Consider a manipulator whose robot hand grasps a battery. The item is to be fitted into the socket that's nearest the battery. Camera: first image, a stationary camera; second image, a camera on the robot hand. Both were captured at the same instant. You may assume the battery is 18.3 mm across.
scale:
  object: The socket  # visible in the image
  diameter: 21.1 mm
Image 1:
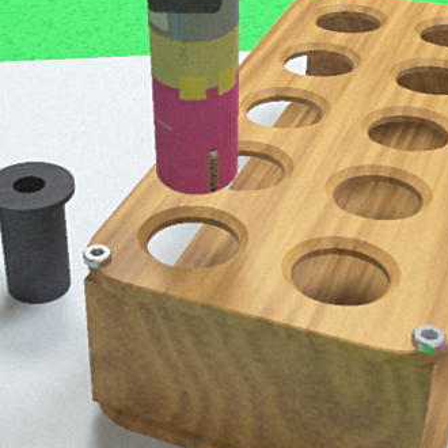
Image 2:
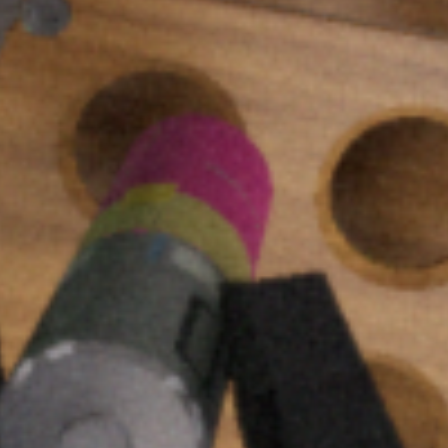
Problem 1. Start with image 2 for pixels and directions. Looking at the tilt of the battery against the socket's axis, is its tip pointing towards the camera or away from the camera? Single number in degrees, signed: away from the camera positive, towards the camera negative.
-1
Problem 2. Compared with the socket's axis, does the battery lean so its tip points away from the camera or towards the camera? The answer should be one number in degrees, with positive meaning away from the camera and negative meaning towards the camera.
-1
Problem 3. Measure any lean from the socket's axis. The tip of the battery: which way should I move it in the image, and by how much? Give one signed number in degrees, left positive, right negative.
8°
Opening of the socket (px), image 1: (193, 235)
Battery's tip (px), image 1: (196, 169)
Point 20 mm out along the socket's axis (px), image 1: (192, 159)
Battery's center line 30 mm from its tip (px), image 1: (194, 56)
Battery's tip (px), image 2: (197, 186)
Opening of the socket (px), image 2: (152, 153)
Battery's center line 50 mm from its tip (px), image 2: (127, 367)
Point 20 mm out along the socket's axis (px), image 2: (151, 203)
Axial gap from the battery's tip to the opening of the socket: 14.2 mm
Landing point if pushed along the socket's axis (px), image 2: (194, 151)
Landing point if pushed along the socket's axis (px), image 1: (197, 222)
